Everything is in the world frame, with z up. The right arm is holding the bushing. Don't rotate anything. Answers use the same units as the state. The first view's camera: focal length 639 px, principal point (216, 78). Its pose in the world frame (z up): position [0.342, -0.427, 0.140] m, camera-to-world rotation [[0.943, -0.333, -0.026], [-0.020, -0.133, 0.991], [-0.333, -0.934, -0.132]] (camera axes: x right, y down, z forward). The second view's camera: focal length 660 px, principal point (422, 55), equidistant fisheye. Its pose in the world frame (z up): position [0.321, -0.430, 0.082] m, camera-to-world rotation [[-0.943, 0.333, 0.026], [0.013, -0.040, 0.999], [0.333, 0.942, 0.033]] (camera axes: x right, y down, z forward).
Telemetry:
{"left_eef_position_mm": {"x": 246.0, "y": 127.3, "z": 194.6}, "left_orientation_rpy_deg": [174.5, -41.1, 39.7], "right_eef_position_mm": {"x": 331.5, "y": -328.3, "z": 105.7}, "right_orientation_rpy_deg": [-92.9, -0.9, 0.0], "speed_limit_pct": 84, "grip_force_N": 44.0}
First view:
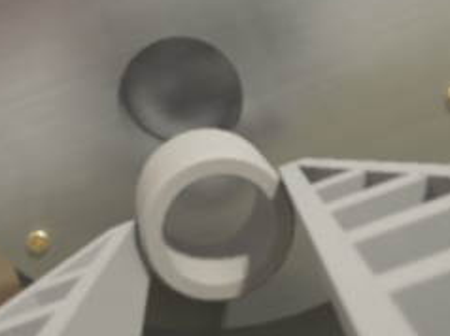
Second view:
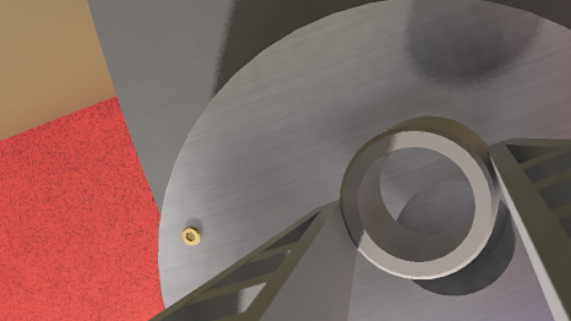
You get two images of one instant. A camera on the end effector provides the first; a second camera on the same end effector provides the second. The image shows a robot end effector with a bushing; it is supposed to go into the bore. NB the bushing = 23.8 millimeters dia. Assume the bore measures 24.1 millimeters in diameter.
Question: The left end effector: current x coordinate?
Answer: 246.0 mm

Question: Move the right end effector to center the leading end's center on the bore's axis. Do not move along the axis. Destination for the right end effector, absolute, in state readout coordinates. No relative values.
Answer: {"x": 331.9, "y": -328.3, "z": 121.0}

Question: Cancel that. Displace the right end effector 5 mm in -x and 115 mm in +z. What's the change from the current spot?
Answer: {"x": -5.0, "y": 0.0, "z": 115.0}
